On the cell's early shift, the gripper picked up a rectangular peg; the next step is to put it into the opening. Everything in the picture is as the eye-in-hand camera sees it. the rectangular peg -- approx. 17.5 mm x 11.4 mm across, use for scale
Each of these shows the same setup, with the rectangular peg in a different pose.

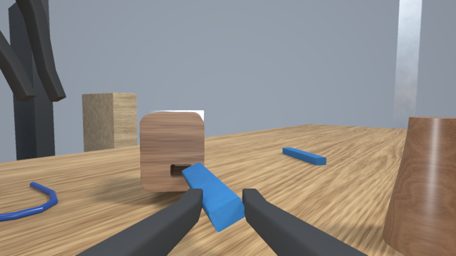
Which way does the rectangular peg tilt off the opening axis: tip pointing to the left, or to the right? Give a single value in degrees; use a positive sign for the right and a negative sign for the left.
-11
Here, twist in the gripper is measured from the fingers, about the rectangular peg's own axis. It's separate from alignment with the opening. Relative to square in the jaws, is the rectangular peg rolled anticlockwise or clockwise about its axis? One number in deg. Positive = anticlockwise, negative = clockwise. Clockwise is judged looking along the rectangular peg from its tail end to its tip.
25
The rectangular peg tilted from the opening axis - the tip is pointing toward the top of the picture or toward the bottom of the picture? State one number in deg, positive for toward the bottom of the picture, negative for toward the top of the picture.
2
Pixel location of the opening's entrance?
(181, 171)
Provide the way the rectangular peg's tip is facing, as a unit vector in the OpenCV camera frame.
[-0.30, -0.05, 0.95]
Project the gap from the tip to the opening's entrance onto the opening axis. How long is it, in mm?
Hard to tell when looking along the axis: roughly 0 to 21 mm. A look from the side would settle it.

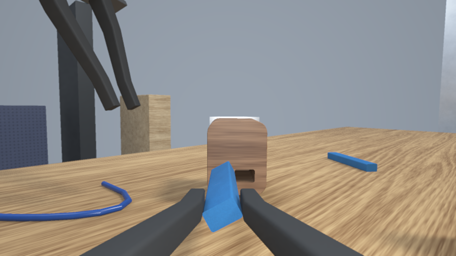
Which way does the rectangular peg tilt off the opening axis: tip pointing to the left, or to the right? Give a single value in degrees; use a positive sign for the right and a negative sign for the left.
0
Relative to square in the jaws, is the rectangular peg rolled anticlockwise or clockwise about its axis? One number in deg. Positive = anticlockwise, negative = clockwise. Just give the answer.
28
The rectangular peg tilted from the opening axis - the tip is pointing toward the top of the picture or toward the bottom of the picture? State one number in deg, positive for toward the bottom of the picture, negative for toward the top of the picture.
1
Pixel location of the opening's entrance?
(244, 175)
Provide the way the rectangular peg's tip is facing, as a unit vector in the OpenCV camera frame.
[-0.02, -0.05, 1.00]
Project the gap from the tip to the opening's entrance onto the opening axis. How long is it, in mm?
Hard to tell from this far: roughly 2 to 28 mm. A closer look would settle it.

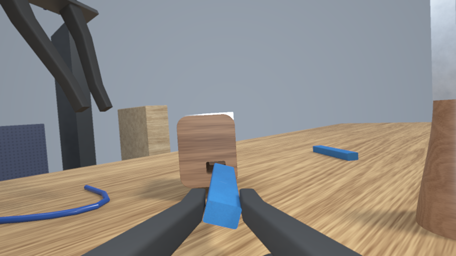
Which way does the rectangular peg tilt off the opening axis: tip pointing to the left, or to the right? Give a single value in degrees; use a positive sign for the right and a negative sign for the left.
0
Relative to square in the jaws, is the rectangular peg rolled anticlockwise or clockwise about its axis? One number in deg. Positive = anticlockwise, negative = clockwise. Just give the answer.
-13
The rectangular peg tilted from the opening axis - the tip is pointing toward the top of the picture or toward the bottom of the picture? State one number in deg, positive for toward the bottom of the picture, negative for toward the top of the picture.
0
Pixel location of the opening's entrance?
(216, 167)
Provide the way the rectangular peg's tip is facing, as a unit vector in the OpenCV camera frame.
[-0.02, -0.05, 1.00]
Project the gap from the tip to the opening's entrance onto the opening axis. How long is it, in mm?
Hard to tell when looking along the axis: roughly 10 to 36 mm. A look from the side would settle it.

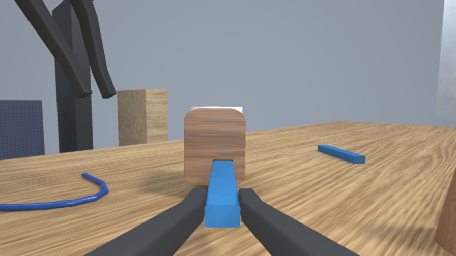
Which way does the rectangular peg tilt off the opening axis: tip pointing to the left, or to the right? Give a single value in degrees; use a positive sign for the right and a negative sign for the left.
0
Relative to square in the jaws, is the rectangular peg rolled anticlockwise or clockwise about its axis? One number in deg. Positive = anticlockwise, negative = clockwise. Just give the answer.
0
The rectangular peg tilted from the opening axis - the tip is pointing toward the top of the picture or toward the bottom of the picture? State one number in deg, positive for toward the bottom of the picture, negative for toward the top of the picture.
0
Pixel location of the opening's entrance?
(222, 166)
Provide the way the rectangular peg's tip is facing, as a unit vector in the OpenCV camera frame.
[-0.02, -0.09, 1.00]
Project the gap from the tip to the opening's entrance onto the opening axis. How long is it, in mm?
Hard to tell when looking along the axis: roughly 0 to 23 mm. A look from the side would settle it.

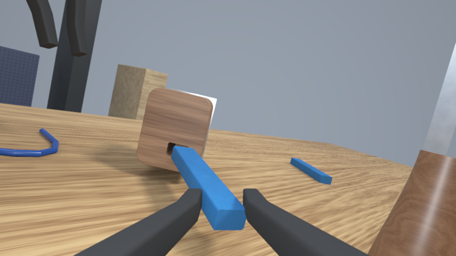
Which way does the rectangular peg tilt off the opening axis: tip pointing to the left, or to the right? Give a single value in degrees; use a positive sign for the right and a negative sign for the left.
-22
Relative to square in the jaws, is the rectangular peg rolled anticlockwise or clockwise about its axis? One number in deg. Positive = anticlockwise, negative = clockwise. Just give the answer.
-15
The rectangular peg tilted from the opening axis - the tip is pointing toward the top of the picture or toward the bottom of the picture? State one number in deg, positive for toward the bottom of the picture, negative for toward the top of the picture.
-9
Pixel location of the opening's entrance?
(177, 151)
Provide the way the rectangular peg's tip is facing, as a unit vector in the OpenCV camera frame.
[-0.40, -0.25, 0.88]
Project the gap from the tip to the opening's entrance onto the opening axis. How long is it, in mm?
Hard to tell when looking along the axis: roughly 0 to 24 mm. A look from the side would settle it.

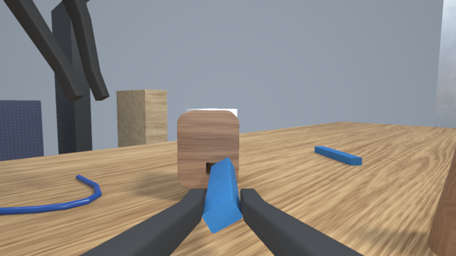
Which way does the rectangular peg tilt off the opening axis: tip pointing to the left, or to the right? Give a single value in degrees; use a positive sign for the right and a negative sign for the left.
0
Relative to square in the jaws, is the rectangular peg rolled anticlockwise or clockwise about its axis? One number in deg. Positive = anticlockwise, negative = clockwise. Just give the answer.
29
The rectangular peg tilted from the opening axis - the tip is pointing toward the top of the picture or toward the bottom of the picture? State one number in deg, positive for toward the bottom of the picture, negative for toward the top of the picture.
0
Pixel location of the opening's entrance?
(216, 168)
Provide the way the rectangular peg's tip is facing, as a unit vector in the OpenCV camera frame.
[-0.02, -0.09, 1.00]
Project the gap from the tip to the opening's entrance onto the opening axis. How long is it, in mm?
Hard to tell when looking along the axis: roughly 0 to 21 mm. A look from the side would settle it.

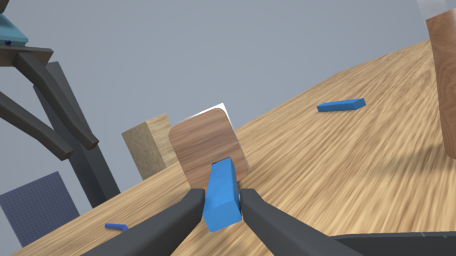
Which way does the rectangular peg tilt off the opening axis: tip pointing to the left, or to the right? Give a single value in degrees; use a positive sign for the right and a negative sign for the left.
0
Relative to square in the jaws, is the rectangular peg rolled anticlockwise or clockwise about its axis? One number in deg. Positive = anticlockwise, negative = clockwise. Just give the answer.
23
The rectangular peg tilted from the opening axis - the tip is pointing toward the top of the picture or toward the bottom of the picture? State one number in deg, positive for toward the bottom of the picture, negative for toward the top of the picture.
0
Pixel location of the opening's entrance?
(223, 166)
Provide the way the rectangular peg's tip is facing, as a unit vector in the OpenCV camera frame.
[-0.01, -0.10, 1.00]
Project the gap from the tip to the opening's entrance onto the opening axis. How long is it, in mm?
Hard to tell when looking along the axis: roughly 0 to 21 mm. A look from the side would settle it.

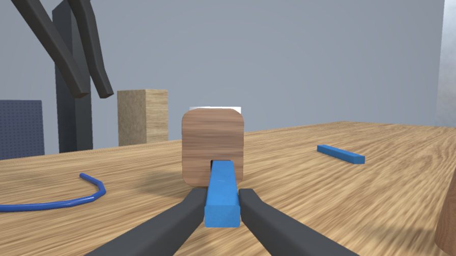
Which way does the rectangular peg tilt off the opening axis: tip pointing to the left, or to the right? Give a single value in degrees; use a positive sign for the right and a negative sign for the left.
0
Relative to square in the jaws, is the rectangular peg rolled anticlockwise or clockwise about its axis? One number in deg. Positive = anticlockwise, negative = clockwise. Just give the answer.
0
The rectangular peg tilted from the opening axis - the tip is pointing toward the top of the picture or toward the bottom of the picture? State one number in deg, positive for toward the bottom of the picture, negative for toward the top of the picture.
0
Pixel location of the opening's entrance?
(220, 166)
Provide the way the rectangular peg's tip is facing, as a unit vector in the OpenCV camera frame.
[-0.02, -0.09, 1.00]
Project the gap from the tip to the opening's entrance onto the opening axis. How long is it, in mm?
Hard to tell when looking along the axis: roughly 0 to 21 mm. A look from the side would settle it.
